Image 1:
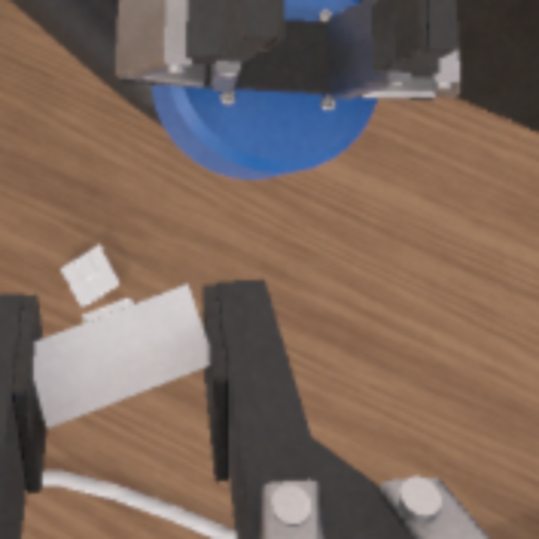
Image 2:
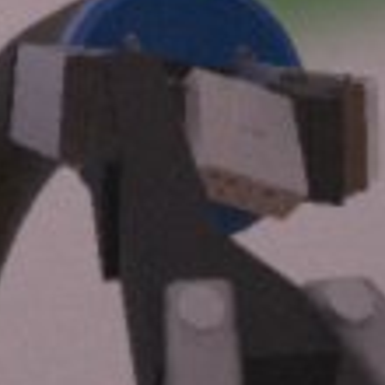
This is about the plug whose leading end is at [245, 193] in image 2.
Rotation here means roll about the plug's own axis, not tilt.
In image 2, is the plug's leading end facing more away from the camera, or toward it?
toward
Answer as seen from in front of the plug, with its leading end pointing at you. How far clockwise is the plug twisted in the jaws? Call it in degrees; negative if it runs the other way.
+16
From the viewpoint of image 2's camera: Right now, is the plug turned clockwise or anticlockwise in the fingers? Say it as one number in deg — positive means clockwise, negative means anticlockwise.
+16
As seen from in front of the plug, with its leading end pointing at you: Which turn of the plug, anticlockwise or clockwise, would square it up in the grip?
anticlockwise
